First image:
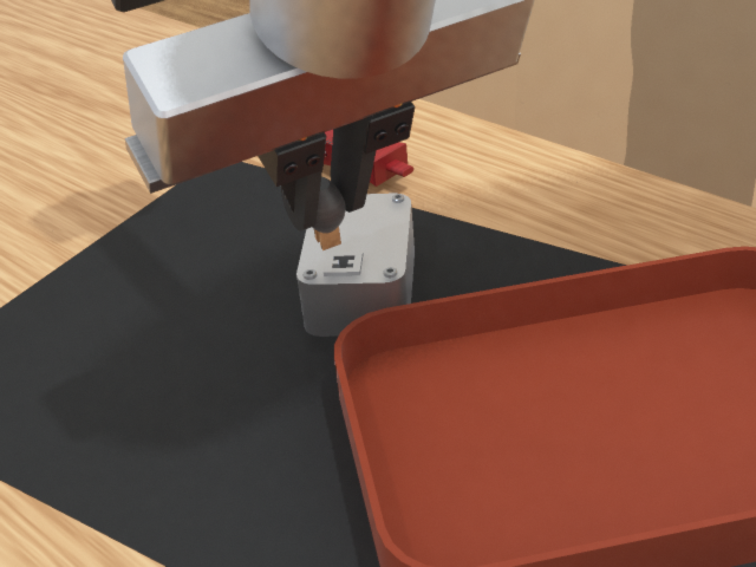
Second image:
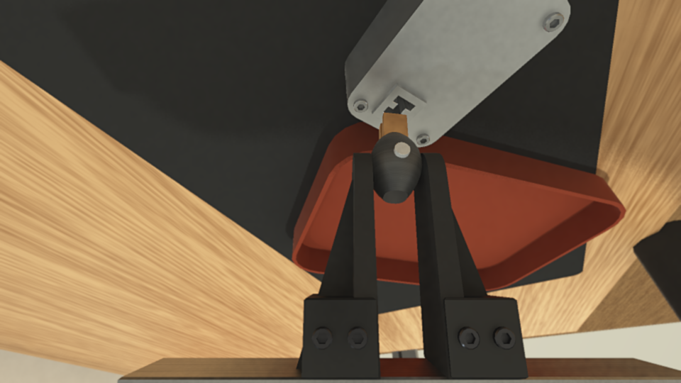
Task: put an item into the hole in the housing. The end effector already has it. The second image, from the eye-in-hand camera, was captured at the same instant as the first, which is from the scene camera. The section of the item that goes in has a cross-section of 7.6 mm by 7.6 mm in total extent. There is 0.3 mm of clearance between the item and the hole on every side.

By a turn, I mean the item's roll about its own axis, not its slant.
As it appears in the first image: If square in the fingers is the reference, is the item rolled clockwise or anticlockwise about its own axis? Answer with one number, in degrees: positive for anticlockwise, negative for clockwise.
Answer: -5
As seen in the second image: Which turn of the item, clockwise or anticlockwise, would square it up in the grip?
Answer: Anticlockwise
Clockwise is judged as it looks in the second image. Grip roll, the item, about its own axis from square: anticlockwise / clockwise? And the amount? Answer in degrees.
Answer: 5° clockwise
